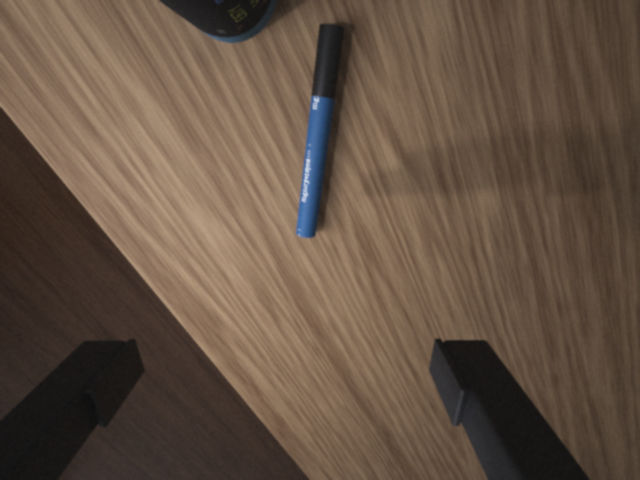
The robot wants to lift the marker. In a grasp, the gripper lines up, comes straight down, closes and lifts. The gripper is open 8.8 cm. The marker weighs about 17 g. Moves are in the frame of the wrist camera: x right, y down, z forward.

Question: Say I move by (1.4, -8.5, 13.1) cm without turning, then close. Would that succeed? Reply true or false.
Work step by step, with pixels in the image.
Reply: Open fingertips: (266, 172) and (383, 172)
Their height above the table: 0.7 cm
Way in: clear.
The fingers overlap it by 0.9 cm from their tips.
Width at the pads: 1.6 cm
Once gripped, the pads press on it head-on.
Weight: about 17 g
Center of mass: (317, 143), 2.1 cm horizontally from the middle of where it's gripped
The pads can hold that.
Answer: true

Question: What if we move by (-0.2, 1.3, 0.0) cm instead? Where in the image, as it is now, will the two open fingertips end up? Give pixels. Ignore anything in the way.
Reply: (135, 398) and (425, 398)

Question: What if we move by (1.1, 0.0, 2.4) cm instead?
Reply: (206, 330) and (435, 330)

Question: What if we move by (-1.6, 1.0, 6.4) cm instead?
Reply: (185, 326) and (354, 326)

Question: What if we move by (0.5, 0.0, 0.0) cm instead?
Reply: (156, 354) and (446, 353)

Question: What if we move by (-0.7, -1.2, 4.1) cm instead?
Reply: (181, 291) and (380, 291)

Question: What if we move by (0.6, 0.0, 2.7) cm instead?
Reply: (196, 328) and (420, 327)

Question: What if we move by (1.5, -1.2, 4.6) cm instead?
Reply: (234, 289) and (426, 288)

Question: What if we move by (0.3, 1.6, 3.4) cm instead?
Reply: (196, 361) and (407, 361)
